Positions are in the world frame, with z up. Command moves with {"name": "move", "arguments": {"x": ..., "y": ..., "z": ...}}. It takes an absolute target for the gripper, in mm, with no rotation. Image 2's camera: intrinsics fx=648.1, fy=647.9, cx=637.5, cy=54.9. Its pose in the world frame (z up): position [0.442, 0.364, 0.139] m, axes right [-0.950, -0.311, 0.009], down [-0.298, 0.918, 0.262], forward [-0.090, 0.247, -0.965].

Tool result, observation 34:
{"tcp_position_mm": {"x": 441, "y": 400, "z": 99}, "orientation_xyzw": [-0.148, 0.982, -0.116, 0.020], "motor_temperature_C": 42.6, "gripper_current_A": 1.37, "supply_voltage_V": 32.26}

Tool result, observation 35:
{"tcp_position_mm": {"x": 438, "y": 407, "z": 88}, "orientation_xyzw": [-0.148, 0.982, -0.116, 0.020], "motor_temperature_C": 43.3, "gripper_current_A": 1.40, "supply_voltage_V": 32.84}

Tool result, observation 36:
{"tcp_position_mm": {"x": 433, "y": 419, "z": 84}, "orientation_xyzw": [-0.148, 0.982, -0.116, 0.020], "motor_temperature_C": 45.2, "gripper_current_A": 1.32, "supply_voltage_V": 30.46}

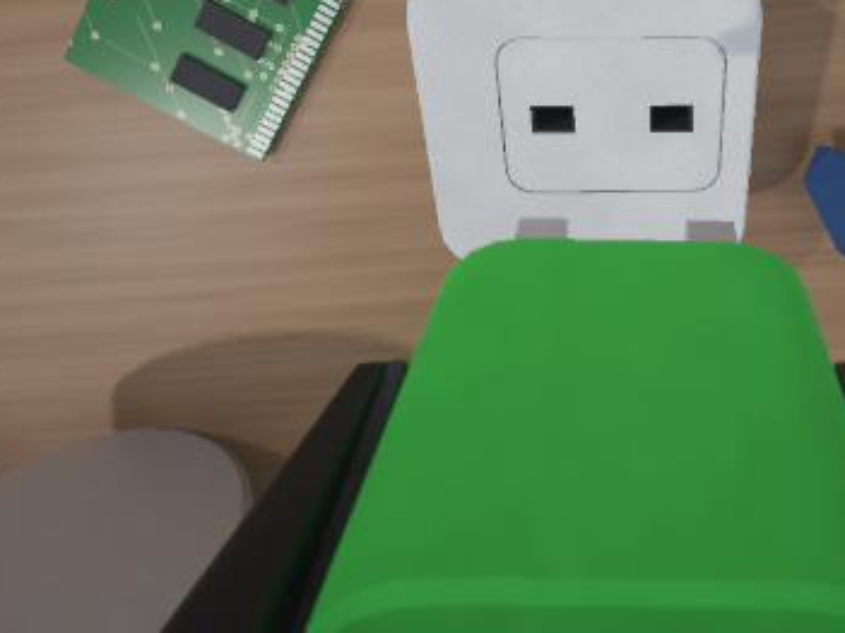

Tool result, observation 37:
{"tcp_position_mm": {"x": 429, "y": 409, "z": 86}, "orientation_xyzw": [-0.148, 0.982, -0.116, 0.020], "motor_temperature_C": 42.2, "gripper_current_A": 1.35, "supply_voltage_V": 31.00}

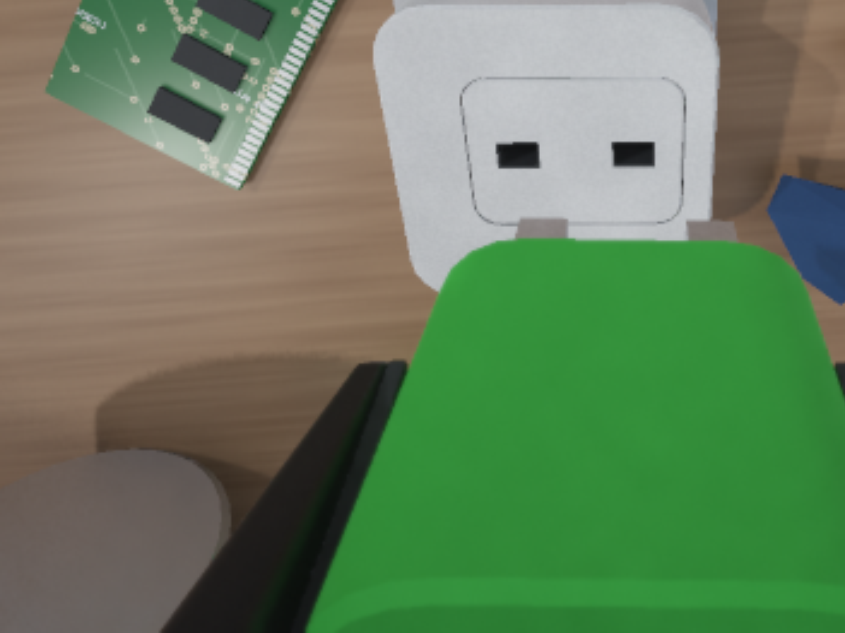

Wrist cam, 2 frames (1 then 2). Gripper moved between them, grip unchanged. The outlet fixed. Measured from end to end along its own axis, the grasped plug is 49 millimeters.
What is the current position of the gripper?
{"x": 429, "y": 409, "z": 86}

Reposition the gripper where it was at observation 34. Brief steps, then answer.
Now at {"x": 429, "y": 409, "z": 86}
Move by {"x": 12, "y": -9, "z": 13}
x: 429 + 12 = 441
y: 409 - 9 = 400
z: 86 + 13 = 99
Answer: {"name": "move", "arguments": {"x": 441, "y": 400, "z": 99}}

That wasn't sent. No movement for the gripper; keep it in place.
{"name": "move", "arguments": {"x": 429, "y": 409, "z": 86}}

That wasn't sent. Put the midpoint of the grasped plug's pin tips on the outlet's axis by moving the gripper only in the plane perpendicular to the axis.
{"name": "move", "arguments": {"x": 435, "y": 423, "z": 84}}
